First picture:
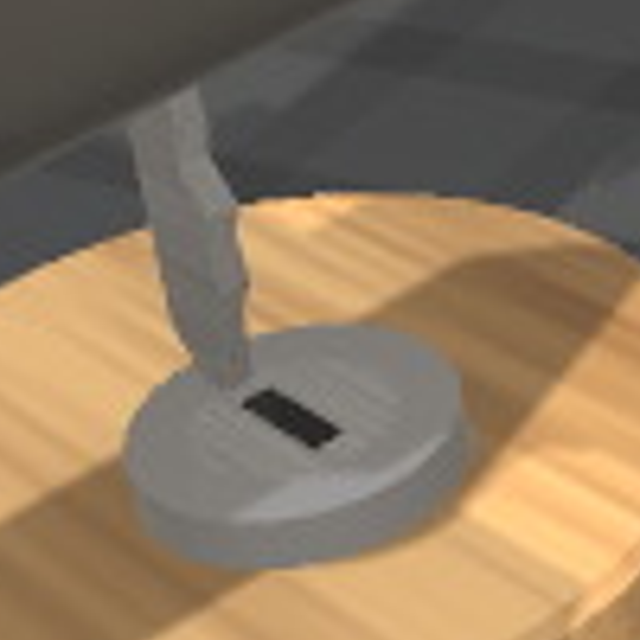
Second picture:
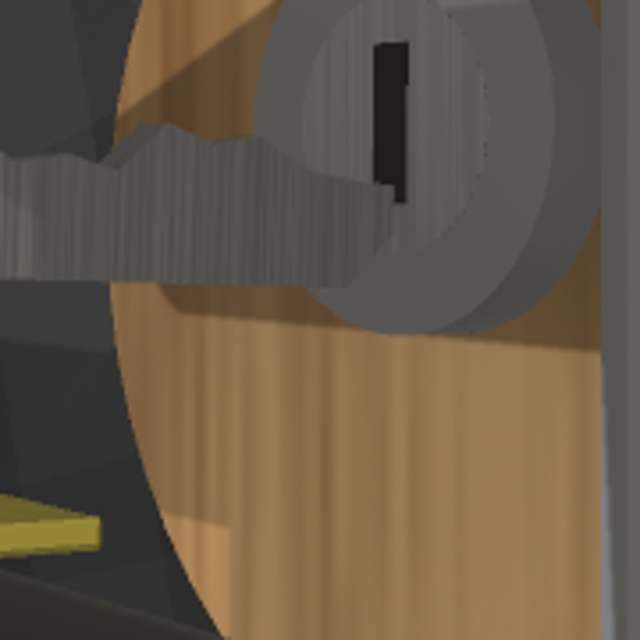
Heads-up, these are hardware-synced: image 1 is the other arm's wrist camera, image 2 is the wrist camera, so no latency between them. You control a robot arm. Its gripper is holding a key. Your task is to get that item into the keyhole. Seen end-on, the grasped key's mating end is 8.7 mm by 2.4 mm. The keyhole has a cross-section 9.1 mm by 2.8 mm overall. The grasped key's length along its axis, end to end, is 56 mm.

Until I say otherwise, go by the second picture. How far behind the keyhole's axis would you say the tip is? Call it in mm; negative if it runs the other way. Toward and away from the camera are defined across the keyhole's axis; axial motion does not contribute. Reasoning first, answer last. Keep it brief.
The second picture: tip at (378, 209), keyhole at (390, 123)
The first picture: tip at (229, 377), keyhole at (291, 418)
Let g be the gap along the axis, d the offset away from the second picture's camera, and s the offset downward in the second picture
s ≈ 4.8 mm
In the second picture it looks 0.6 mm out along the axis: 0.75 g + 0.67 d - 0.02 s = 0.6
In the first picture it looks -3.5 mm across the axis (right is positive): 0.88 d - 0.48 s = -3.5
Solving: g = 2.1 mm, d = -1.4 mm
So: -1.4
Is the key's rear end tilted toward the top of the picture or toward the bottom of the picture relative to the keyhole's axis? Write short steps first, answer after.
Tip at (378, 209)
20 mm back along its center line: (71, 195)
If it were straight, that would be at (71, 211)
The difference has a component of 15.8 px toward the top of the picture
At about 19.38 px/mm, that's 15.8 / 19.38 = 0.8 mm
Its rear end leans asin(0.8 / 20) = 2° that way, so its tip points toward the bottom of the picture
So: Up
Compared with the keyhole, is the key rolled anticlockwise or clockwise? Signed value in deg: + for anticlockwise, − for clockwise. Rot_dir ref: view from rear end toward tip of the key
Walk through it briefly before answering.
Across its tip, its midline runs from (377, 233) to (378, 186)
Matched to the keyhole, that would run from (377, 233) to (378, 186)
So it's rolled about 0°
So: 0
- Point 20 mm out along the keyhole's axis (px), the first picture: (232, 165)
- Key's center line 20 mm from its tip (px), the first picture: (175, 128)
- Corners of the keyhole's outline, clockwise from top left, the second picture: (373, 44), (408, 41), (408, 205), (372, 204)
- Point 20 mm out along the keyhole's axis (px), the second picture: (90, 120)
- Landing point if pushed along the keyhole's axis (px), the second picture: (408, 209)
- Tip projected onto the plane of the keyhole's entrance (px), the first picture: (235, 403)
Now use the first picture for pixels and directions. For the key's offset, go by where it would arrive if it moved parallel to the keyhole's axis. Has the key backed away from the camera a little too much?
Yes
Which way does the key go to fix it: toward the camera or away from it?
Toward the camera, 3.5 mm.
